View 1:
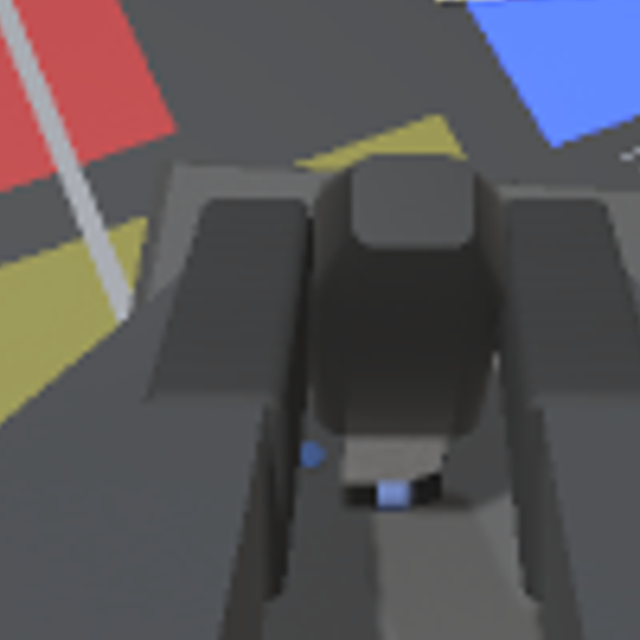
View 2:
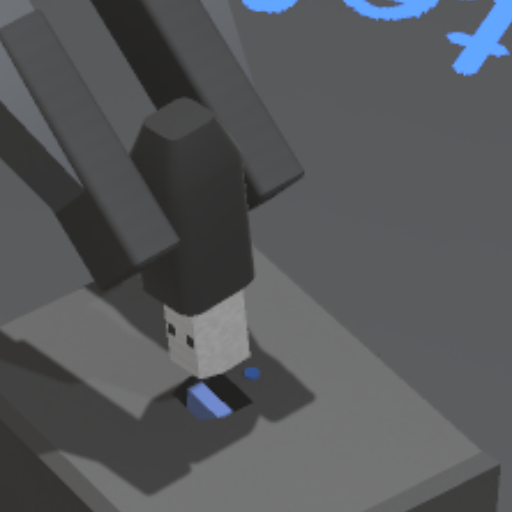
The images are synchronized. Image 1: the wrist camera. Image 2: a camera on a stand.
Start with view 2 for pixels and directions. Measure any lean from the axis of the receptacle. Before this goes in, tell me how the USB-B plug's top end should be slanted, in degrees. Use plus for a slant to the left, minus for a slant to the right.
-7°
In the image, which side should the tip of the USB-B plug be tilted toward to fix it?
Left
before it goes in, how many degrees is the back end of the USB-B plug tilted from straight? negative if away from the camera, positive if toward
-4°
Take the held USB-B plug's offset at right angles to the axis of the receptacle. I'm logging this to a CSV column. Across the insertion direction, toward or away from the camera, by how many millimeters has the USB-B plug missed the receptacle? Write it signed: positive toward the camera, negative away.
-1
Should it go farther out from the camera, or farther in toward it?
Farther in toward the camera, 1 mm.
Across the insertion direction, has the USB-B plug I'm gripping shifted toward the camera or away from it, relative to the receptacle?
It has shifted away from the camera.
